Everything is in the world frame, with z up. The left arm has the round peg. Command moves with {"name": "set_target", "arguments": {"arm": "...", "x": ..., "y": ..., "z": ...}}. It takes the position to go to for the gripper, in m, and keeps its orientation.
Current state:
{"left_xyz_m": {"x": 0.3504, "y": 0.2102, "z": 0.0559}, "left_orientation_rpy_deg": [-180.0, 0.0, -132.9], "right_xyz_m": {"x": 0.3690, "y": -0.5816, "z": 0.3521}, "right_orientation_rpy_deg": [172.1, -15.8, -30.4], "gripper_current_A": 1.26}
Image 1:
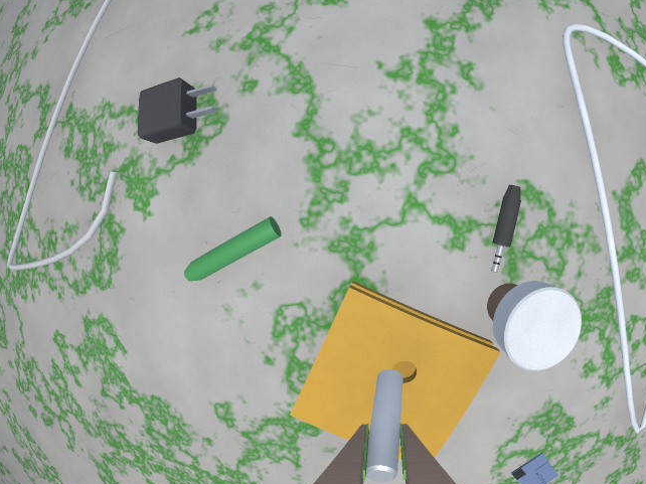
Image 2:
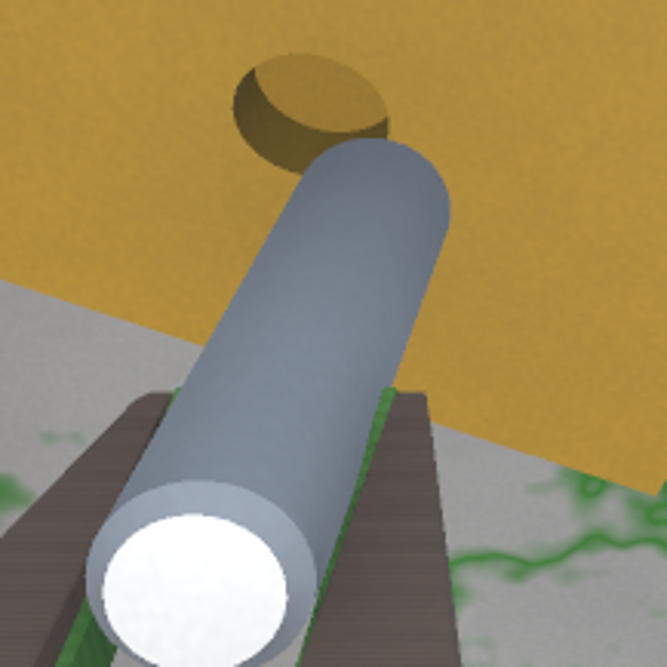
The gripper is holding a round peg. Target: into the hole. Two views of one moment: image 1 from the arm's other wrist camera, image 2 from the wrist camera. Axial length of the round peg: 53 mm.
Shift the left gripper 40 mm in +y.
{"name": "set_target", "arguments": {"arm": "left", "x": 0.3504, "y": 0.2502, "z": 0.0559}}
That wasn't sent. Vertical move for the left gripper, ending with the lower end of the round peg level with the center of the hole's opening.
{"name": "set_target", "arguments": {"arm": "left", "x": 0.3504, "y": 0.2102, "z": 0.0476}}
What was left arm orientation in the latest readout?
[-180.0, 0.0, -132.9]
